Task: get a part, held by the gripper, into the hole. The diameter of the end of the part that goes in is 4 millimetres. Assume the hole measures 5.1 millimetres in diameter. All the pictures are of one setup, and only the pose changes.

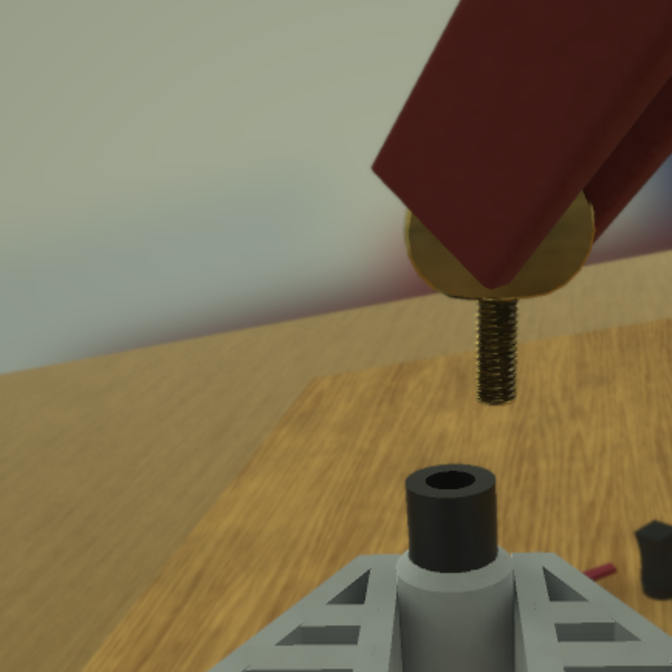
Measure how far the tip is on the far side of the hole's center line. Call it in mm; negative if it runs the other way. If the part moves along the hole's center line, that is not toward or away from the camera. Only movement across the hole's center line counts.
-2.6
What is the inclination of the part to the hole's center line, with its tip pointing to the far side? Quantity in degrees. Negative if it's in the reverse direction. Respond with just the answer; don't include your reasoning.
2
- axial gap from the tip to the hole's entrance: 9.1 mm

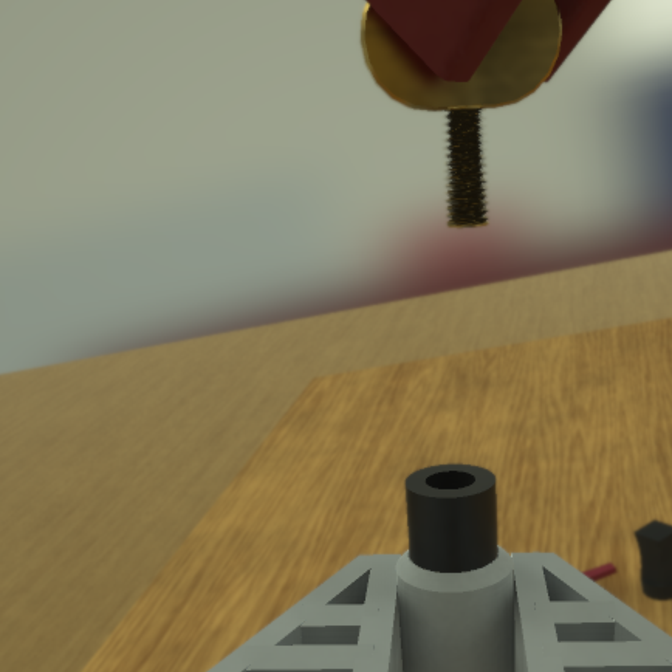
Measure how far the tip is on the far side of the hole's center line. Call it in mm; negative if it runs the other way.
-1.9
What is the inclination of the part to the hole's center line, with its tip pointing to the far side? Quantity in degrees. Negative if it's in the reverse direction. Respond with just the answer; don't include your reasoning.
0
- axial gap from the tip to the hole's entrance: 25.2 mm

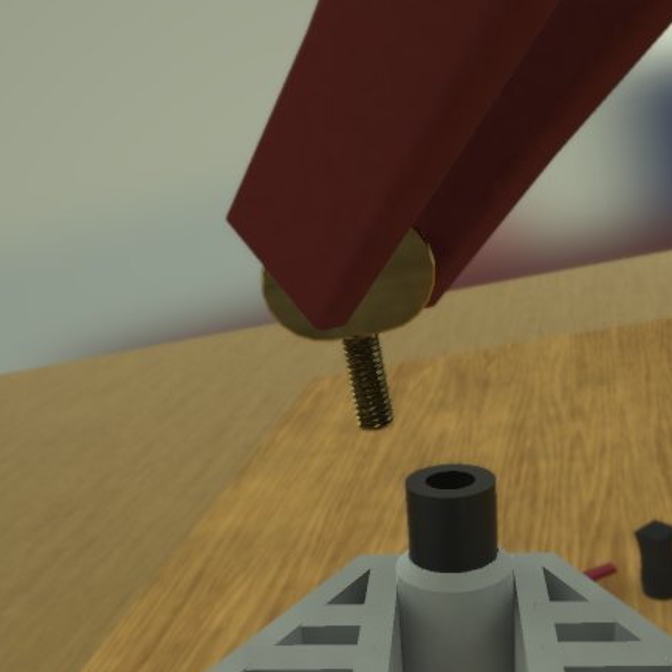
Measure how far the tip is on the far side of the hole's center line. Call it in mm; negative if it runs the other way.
4.8
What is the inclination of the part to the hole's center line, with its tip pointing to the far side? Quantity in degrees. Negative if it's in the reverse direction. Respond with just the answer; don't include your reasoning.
3
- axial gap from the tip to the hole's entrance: 4.8 mm

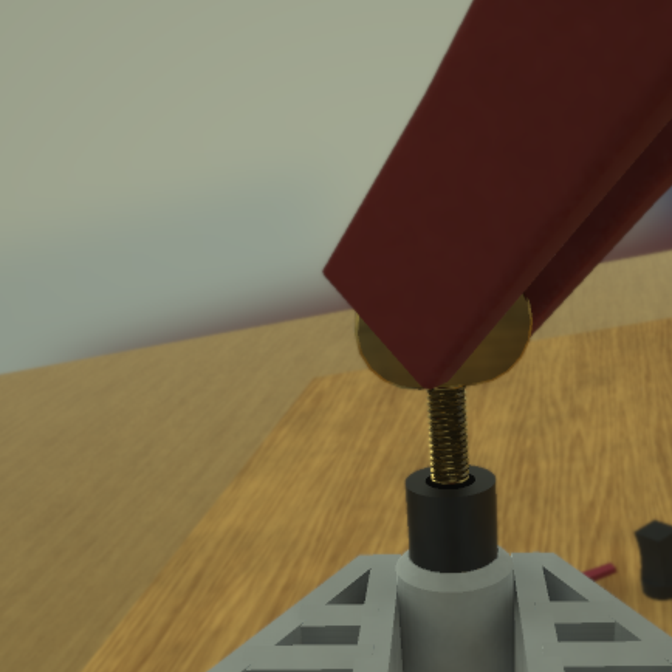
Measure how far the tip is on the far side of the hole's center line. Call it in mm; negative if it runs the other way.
0.0
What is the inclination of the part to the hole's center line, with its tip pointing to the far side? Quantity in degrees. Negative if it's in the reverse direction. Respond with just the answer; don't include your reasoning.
0
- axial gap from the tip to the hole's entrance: 0.2 mm

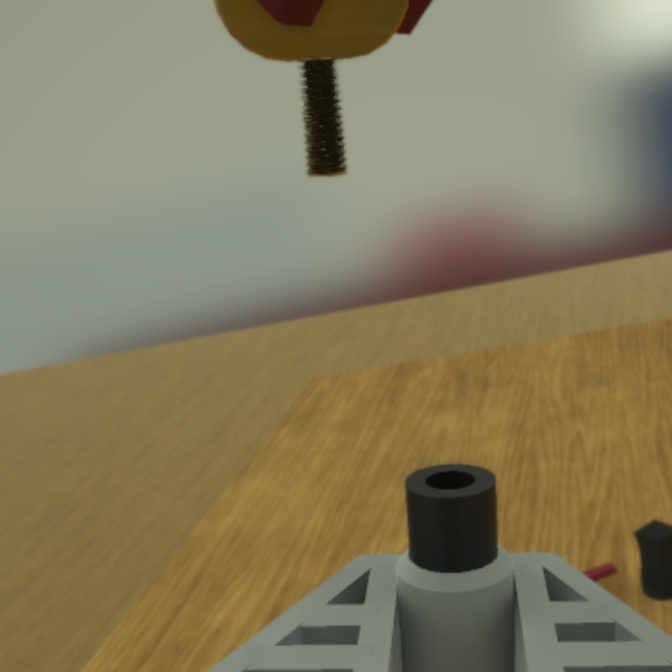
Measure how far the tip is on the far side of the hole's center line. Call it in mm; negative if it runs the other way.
3.3
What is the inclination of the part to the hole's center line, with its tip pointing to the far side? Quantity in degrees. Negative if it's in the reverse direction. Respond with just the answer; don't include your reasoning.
5
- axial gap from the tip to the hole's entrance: 30.1 mm

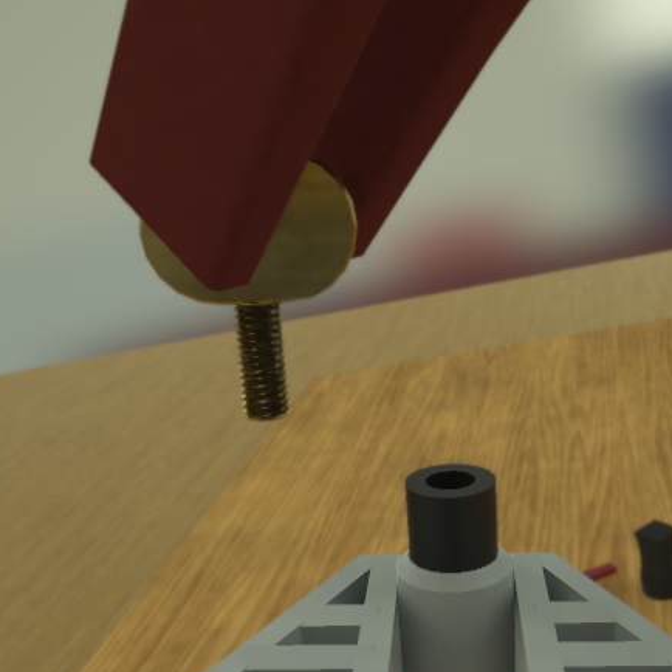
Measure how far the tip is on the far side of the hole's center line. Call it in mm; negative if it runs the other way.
-9.7
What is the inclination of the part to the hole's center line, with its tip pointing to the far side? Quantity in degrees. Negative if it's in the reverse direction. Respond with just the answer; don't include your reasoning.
1
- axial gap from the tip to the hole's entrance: 11.3 mm

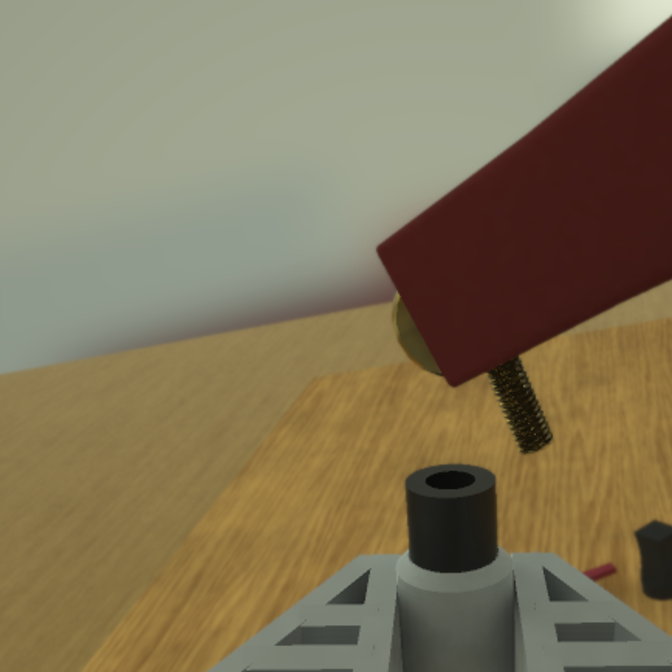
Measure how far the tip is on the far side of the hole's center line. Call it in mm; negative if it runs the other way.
2.5
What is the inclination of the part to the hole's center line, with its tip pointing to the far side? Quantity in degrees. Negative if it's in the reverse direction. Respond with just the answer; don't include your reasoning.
-1
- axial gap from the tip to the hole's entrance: 2.5 mm

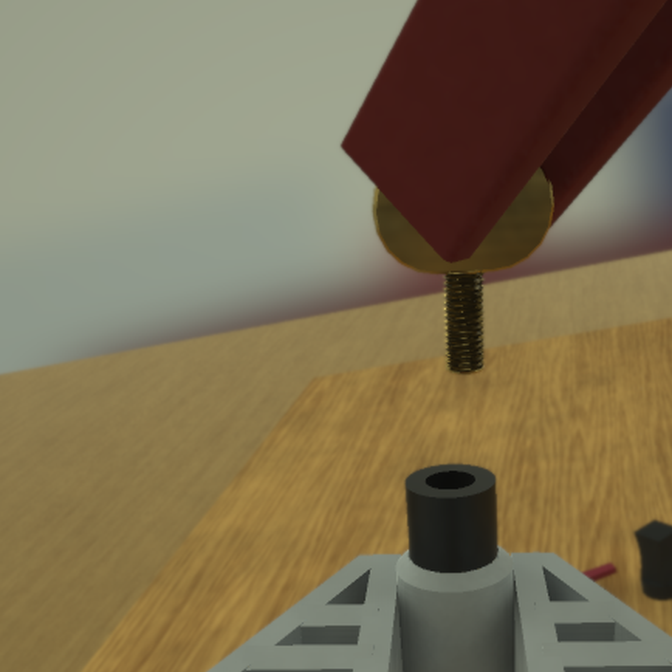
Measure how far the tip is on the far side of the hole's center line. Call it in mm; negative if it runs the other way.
2.7
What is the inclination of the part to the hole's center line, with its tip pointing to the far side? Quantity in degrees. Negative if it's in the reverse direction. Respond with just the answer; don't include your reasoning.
2
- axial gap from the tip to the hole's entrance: 10.8 mm
